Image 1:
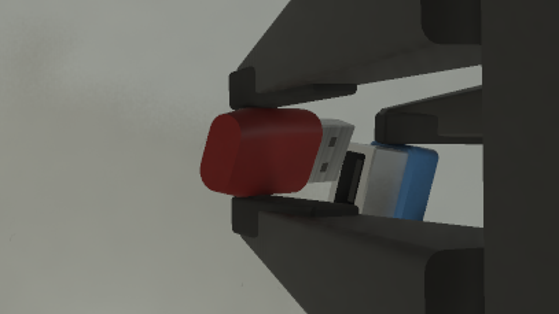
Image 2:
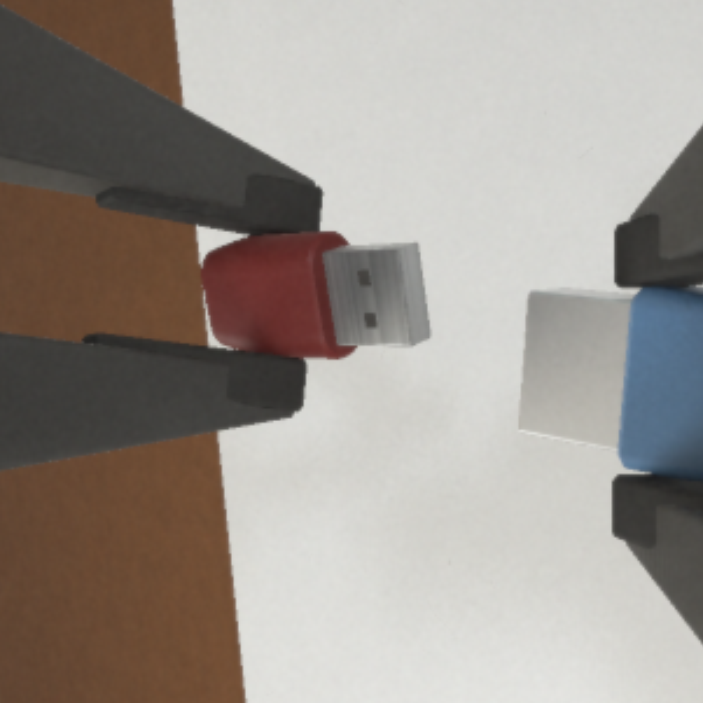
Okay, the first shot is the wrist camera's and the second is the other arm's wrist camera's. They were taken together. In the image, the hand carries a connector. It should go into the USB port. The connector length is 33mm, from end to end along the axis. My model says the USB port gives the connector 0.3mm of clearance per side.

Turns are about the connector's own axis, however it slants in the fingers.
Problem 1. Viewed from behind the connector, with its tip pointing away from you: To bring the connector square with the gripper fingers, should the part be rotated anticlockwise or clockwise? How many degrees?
22° anticlockwise
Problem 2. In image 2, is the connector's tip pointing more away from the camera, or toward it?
Toward
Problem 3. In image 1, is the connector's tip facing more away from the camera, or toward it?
Away
